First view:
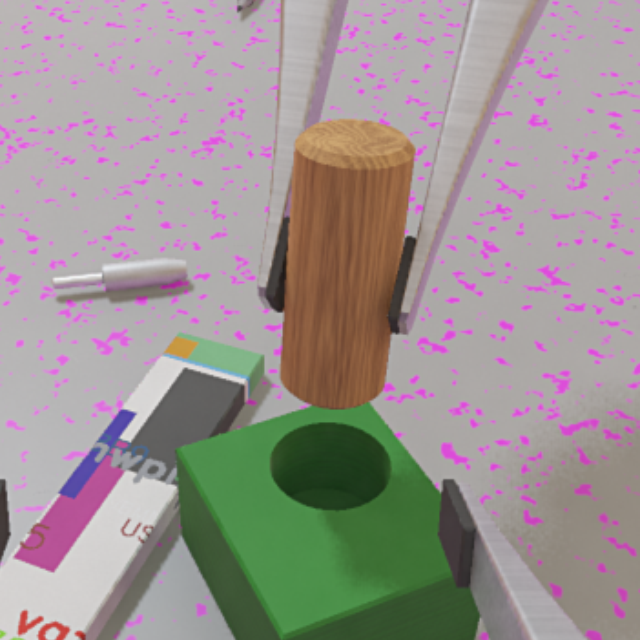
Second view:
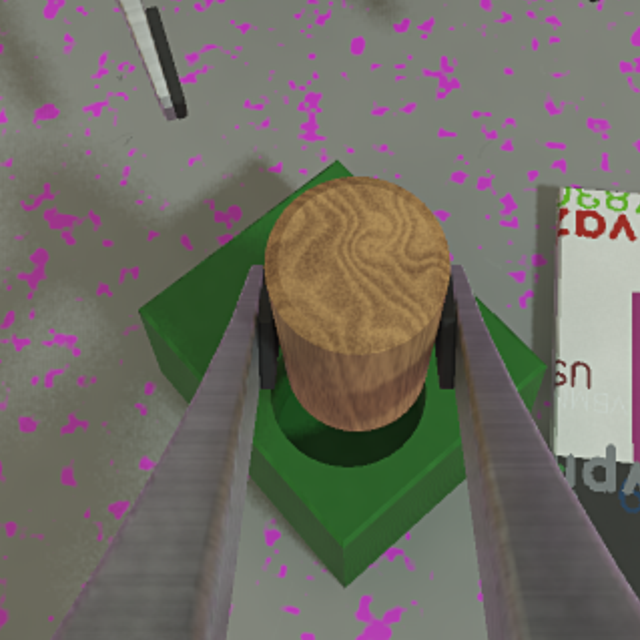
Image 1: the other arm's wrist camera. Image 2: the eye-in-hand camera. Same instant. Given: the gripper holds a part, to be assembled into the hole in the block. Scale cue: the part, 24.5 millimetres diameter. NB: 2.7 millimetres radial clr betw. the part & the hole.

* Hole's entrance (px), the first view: (330, 464)
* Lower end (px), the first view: (331, 383)
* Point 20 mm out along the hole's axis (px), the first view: (334, 404)
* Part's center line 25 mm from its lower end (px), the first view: (340, 289)
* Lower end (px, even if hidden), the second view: (356, 362)
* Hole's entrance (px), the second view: (348, 390)
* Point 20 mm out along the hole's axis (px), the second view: (347, 351)
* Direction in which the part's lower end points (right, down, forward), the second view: [0.00, 0.38, 0.93]
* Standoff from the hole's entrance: 23 mm
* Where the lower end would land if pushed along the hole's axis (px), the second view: (356, 407)
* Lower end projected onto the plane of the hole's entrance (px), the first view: (327, 453)

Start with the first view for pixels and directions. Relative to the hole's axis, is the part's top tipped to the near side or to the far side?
Far side

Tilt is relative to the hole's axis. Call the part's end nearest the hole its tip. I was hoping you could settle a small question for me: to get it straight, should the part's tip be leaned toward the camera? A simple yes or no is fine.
No

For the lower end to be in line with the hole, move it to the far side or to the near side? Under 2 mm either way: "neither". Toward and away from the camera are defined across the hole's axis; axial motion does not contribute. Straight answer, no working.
Near side

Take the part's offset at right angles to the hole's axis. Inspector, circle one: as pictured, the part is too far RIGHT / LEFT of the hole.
Left

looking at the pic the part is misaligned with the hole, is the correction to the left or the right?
to the right
